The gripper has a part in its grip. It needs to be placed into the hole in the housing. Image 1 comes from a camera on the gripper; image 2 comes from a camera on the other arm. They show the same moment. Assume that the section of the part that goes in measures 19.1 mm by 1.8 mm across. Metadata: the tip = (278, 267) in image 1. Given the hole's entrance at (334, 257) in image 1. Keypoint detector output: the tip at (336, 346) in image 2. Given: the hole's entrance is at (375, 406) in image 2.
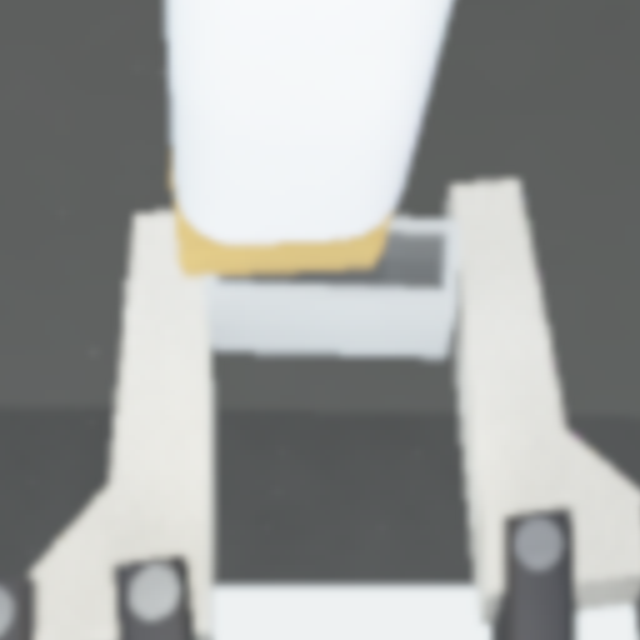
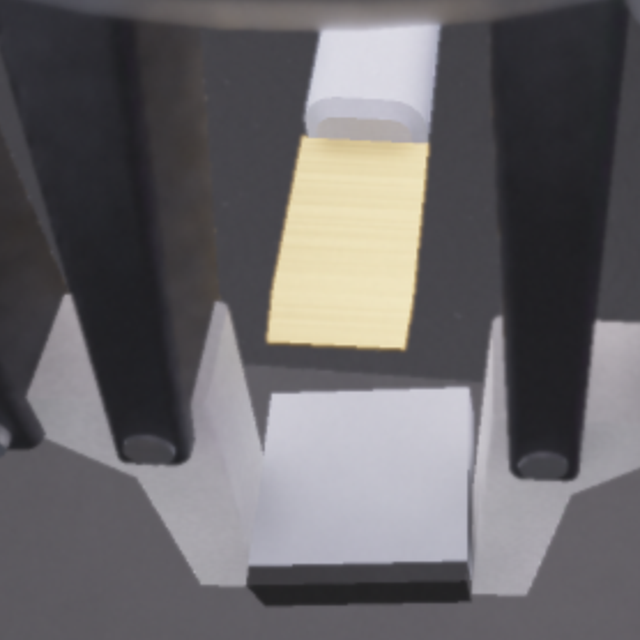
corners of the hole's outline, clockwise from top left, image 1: (223, 224), (448, 232), (445, 290), (217, 282)
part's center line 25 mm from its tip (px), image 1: (286, 193)
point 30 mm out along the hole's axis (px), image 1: (336, 166)
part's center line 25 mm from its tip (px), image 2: (357, 203)
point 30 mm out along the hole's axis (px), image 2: (387, 230)
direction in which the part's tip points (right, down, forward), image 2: [-0.04, 0.86, -0.50]
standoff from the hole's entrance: 7.6 mm
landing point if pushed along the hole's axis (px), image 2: (331, 395)
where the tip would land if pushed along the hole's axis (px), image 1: (279, 287)
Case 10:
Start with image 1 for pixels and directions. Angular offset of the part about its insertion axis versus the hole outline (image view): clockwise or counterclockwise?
counterclockwise
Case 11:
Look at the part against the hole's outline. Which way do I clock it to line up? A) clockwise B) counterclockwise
A
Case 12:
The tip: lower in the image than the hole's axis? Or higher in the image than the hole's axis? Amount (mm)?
3.1 mm lower
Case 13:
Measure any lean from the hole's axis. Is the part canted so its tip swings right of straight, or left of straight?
Left
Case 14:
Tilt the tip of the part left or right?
Right
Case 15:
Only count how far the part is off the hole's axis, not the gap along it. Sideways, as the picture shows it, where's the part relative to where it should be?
Too far left
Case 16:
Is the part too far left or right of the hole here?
left
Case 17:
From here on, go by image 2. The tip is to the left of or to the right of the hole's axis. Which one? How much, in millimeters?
5.8 mm left
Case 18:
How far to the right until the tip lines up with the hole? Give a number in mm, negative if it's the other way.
+5.8
